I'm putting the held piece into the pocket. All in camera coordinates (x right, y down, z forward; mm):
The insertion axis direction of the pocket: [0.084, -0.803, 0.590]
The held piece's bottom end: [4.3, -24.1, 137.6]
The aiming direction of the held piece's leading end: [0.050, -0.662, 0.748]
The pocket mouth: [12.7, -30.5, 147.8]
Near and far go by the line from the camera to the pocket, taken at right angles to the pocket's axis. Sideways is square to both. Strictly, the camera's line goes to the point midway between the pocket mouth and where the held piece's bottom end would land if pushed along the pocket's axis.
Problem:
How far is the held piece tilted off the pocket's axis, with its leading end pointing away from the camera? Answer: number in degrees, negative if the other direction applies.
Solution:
12
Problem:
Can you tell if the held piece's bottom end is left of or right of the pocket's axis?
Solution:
left
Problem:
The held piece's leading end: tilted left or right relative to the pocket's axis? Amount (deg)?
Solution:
left, 2°
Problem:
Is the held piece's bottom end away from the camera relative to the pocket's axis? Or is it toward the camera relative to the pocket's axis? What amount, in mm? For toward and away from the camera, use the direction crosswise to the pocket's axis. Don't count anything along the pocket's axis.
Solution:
toward, 4 mm
